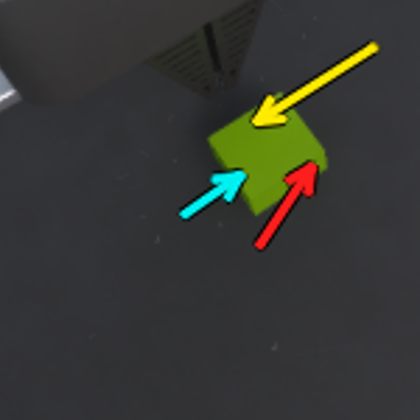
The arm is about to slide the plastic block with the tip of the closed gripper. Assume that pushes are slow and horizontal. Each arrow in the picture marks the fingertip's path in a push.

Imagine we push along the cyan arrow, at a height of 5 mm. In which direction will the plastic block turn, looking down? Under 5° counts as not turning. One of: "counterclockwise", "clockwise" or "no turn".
no turn
